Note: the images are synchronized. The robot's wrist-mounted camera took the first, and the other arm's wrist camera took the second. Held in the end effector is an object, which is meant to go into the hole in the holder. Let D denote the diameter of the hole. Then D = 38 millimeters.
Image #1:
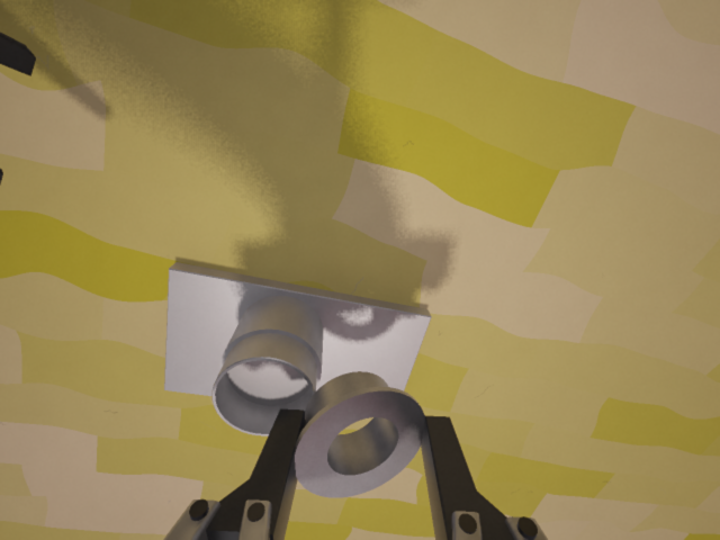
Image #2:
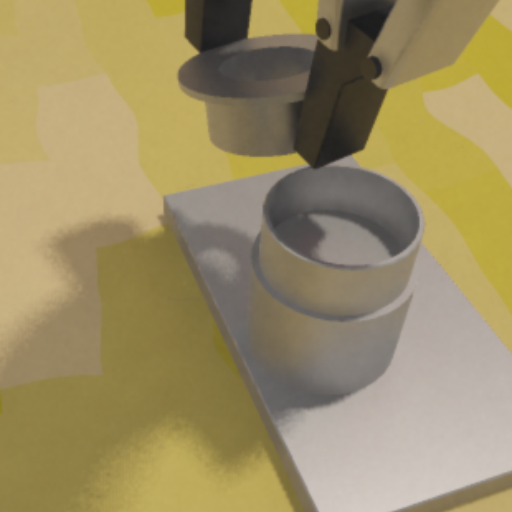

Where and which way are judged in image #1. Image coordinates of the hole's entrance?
(264, 399)

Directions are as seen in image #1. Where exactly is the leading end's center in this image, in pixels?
(349, 408)

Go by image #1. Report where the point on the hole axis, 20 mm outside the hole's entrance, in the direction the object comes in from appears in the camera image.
(253, 442)

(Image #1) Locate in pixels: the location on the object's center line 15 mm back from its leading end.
(361, 439)

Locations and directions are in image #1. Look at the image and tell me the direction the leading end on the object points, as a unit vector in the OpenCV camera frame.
[-0.31, -0.36, 0.88]

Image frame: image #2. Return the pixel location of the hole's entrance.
(343, 212)

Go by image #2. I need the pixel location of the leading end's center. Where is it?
(273, 128)

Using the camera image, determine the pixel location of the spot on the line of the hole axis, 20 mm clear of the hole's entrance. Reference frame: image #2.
(355, 146)

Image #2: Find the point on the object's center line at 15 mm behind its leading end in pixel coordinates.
(270, 74)

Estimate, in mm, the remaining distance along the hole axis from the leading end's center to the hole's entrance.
4.5 mm

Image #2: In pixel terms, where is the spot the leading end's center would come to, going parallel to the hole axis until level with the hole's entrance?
(272, 141)

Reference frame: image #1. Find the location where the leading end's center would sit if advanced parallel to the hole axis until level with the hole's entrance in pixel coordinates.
(348, 400)
